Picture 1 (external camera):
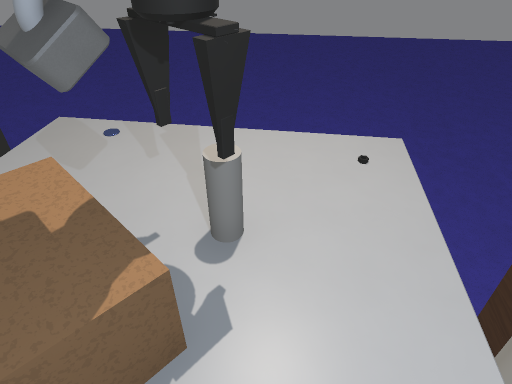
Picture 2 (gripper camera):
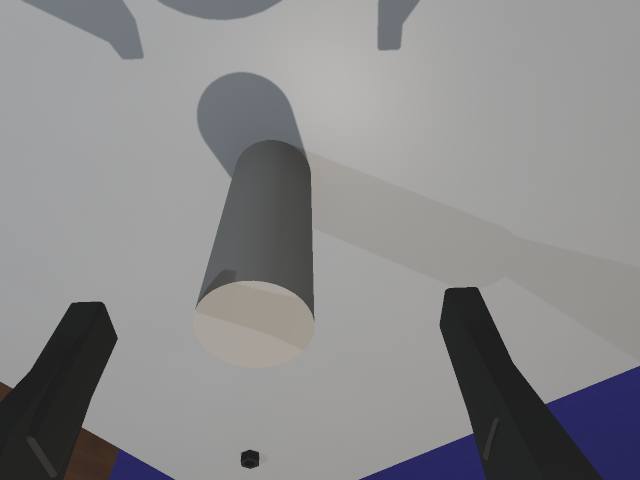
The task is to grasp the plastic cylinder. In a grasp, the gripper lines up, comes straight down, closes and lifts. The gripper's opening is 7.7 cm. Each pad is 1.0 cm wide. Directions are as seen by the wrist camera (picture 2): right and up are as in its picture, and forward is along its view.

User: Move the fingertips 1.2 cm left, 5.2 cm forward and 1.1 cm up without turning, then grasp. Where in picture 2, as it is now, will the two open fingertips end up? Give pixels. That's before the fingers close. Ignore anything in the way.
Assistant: (146, 262) and (368, 253)

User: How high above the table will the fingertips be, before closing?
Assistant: 6.9 cm

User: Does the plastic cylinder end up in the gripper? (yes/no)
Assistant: yes

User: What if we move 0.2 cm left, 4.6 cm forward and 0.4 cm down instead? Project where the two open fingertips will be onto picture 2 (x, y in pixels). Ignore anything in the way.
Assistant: (167, 309) and (399, 300)

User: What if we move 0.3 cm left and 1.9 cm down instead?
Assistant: (99, 400) and (428, 387)

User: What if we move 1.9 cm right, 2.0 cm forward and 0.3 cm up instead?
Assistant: (211, 295) and (489, 285)

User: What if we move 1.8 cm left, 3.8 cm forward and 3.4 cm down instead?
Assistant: (110, 406) and (354, 396)
